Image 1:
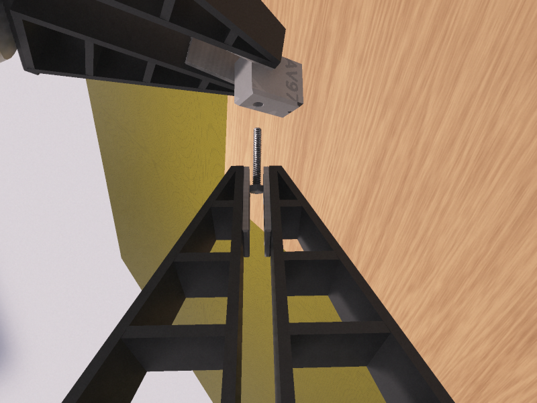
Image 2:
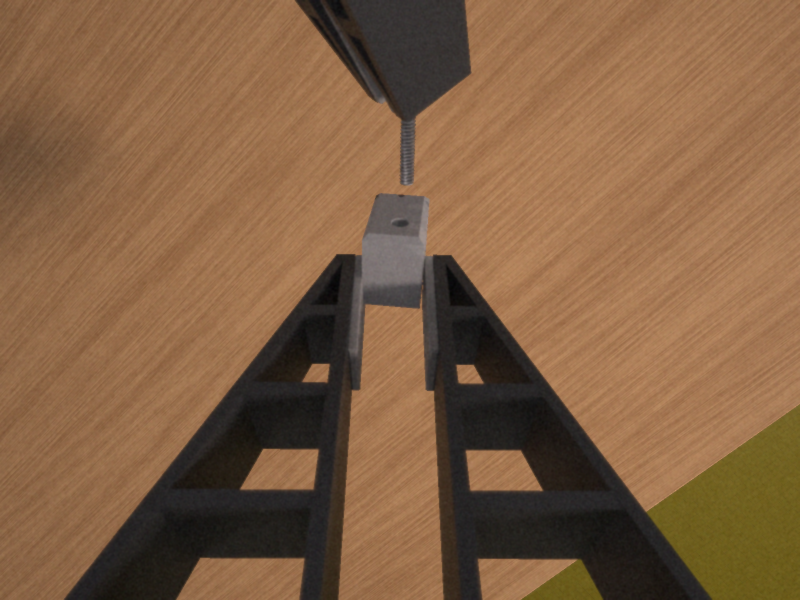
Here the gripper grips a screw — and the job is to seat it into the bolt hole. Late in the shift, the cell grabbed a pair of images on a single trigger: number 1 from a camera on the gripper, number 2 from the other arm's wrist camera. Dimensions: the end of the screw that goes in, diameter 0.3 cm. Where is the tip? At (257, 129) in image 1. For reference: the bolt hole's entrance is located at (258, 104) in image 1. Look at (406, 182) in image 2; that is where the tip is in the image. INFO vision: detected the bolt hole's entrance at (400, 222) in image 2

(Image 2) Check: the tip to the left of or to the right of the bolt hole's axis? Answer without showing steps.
right
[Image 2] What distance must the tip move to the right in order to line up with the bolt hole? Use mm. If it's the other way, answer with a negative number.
-1
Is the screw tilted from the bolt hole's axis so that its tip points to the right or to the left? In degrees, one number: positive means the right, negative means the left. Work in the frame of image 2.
1
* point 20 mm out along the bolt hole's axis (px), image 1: (258, 157)
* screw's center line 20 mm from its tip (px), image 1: (256, 182)
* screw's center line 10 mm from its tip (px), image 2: (407, 134)
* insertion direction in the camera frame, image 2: [-0.03, 0.80, 0.59]
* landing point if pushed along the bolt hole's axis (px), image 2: (404, 222)
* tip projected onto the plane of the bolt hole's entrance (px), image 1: (257, 105)
